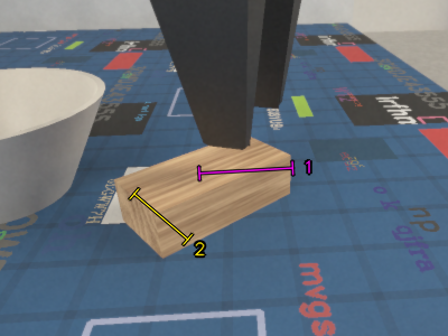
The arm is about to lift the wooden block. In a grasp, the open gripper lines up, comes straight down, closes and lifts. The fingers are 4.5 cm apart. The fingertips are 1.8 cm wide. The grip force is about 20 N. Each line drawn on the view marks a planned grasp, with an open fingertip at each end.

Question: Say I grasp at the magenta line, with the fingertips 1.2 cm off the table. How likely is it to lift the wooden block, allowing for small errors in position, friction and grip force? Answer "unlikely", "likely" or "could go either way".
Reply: unlikely
